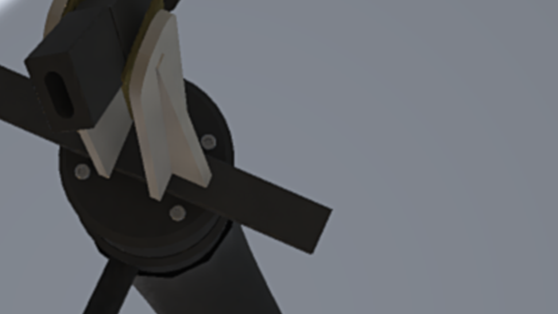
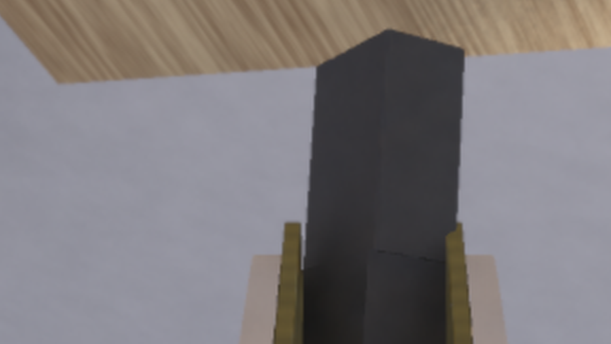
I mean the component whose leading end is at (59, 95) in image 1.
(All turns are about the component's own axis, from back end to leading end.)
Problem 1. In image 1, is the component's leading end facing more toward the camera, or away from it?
toward
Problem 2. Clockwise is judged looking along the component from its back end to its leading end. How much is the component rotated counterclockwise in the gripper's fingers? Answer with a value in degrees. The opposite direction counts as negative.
-31
